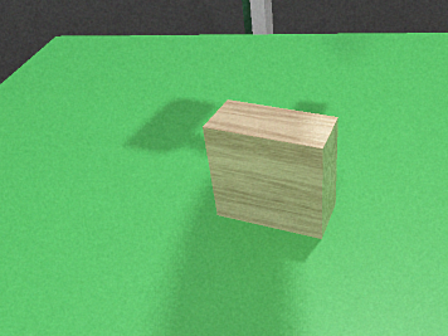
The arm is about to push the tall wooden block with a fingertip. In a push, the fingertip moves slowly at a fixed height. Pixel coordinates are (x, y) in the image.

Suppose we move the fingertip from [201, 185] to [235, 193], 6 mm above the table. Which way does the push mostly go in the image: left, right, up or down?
right

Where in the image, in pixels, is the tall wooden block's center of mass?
[274, 168]

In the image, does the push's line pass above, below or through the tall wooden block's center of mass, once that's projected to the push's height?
Through it

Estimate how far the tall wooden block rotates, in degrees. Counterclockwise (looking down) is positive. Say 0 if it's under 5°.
0
